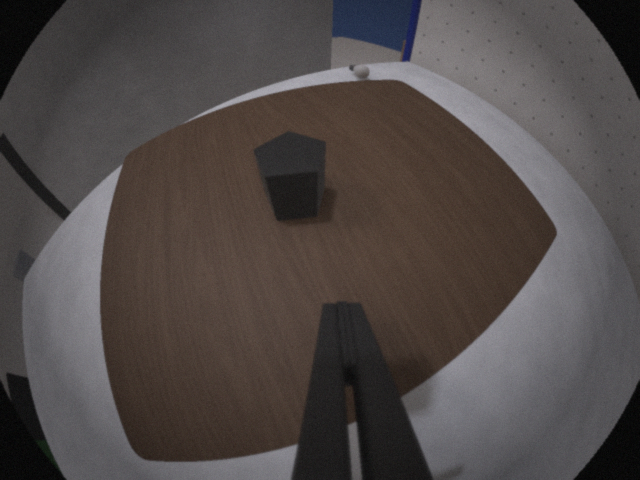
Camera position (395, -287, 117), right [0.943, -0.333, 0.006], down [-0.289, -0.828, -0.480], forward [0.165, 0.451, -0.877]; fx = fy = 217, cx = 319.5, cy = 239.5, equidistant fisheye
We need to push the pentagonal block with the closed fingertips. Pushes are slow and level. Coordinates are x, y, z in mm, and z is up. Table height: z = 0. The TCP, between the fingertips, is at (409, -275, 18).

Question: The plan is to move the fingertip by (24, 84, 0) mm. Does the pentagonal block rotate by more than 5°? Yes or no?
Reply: Yes
